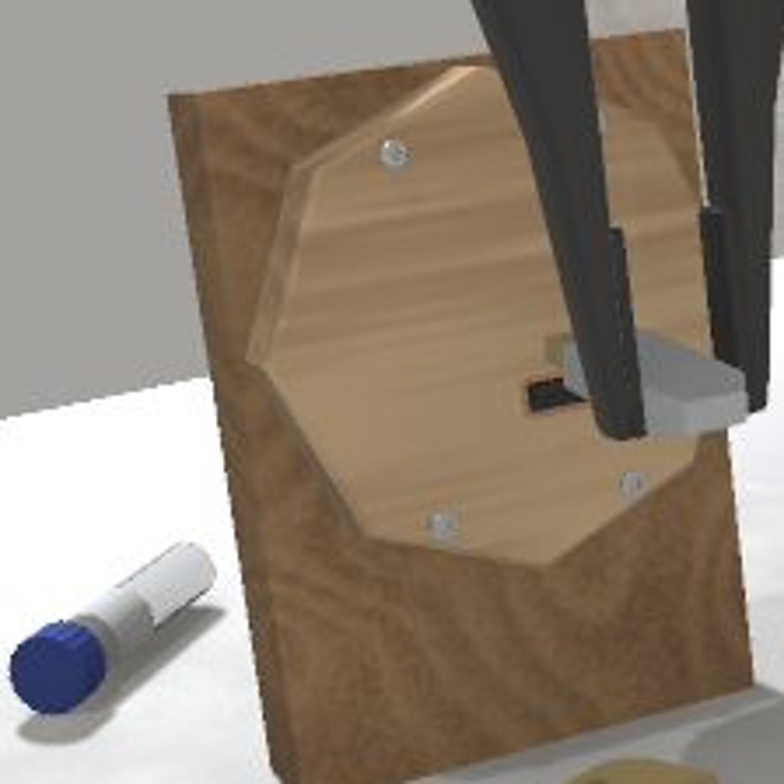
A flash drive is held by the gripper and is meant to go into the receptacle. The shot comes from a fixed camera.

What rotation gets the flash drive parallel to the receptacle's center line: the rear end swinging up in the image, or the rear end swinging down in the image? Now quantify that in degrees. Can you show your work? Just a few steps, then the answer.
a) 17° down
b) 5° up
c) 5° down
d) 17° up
Tip at [576, 343]
50 mm back along its center line: [715, 412]
If it were straight, that would be at [715, 381]
The difference has a component of 29.2 px down in the image
At about 6.88 px/mm, that's 29.2 / 6.88 = 4.2 mm
Its rear end leans asin(4.2 / 50) = 5° that way, so its tip points up in the image
So: b

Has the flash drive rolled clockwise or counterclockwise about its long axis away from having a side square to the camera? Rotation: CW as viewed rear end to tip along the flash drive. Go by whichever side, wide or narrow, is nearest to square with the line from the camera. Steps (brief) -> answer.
Across its tip, its midline runs from [575, 330] to [577, 355]
Square to the camera, that would run from [582, 331] to [570, 354]
So it's rolled about 34° counterclockwise
So: Counterclockwise

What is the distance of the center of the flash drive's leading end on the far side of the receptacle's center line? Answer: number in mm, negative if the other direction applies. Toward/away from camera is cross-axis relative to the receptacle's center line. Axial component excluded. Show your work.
Tip at [576, 343], receptacle at [561, 391]
Gap along the axis ≈ 9.3 mm
Pushed straight in, it lands at [554, 336]
Its miss has a component of 22.5 px closer to the camera
Scale that way ≈ 5.25 px/mm
Offset = 22.5 / 5.25 = 4.3 mm
So: -4.3

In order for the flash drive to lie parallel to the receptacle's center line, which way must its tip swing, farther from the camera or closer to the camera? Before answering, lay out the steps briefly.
Tip at [576, 343]
50 mm back along its center line: [715, 412]
If it were straight, that would be at [715, 381]
The difference has a component of 9.7 px farther from the camera
At about 6.05 px/mm, that's 9.7 / 6.05 = 1.6 mm
Its rear end leans asin(1.6 / 50) = 2° that way, so its tip points closer to the camera
So: Farther
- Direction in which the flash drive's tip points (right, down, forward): [-0.38, -0.21, 0.90]
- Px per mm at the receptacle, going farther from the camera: 5.2
